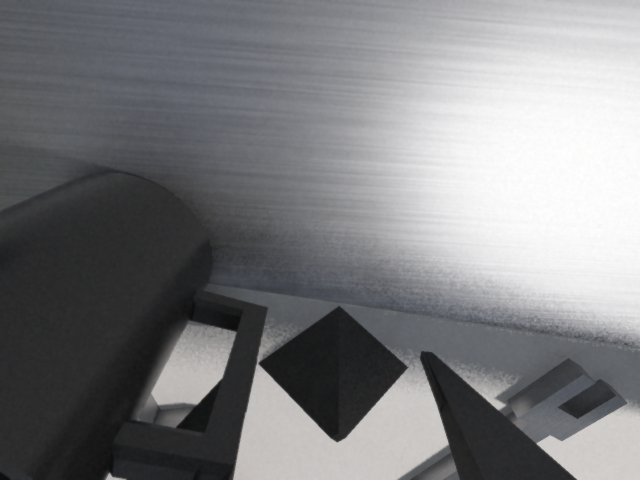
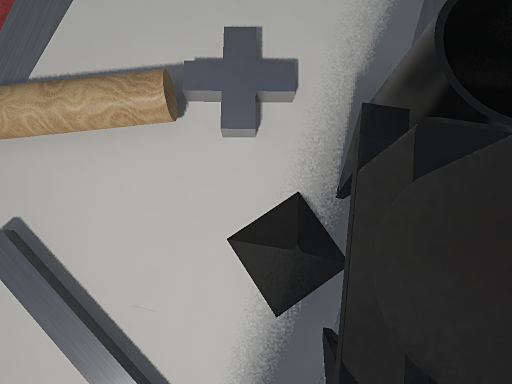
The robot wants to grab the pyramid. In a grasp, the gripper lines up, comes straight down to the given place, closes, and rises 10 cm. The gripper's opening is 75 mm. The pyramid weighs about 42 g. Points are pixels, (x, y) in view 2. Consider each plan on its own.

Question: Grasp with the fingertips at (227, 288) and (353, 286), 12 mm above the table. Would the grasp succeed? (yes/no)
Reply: no

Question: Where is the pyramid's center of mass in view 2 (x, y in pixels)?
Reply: (289, 251)

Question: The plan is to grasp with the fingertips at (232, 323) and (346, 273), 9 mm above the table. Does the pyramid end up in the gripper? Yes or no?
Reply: No
